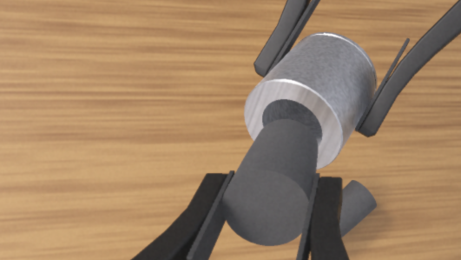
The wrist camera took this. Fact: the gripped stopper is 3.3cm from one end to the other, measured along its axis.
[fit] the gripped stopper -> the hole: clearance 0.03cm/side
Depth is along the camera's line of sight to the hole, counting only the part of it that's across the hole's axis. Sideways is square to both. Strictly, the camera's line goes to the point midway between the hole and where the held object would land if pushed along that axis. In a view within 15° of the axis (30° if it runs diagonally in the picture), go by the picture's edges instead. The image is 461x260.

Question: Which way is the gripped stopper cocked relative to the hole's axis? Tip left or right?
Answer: Left

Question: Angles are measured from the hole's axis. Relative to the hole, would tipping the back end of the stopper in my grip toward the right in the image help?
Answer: No

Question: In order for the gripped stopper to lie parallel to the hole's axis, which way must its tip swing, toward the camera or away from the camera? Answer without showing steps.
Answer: Toward

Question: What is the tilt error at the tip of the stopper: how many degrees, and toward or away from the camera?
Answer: 17° away from the camera

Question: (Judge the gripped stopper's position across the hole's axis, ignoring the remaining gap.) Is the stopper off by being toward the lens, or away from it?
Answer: Toward the lens, 6.1 mm.

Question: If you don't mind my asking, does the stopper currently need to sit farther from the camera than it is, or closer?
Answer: farther
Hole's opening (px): (291, 127)
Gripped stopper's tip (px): (287, 147)
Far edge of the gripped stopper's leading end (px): (271, 170)
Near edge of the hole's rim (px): (307, 107)
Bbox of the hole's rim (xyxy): [262, 99, 322, 154]
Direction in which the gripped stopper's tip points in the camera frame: [0.04, -0.40, 0.92]
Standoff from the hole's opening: 14.9 mm
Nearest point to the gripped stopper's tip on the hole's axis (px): (271, 154)
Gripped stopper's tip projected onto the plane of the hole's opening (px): (306, 121)
